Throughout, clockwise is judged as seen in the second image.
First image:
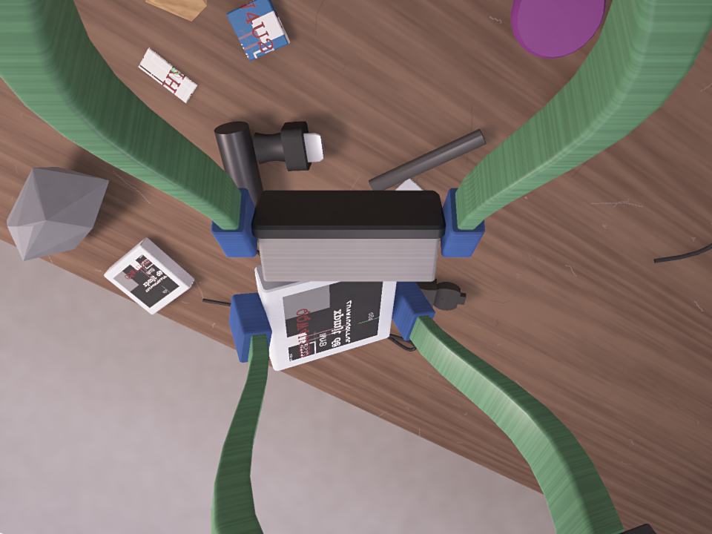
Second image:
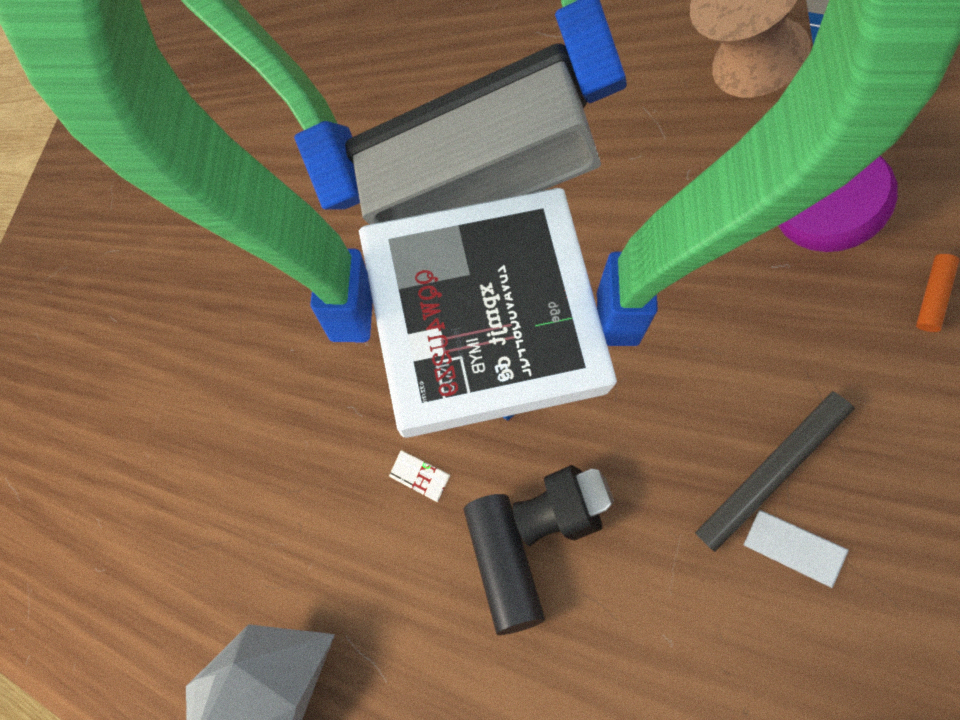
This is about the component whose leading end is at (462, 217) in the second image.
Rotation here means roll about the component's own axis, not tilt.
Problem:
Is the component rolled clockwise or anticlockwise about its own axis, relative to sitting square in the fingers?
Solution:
clockwise
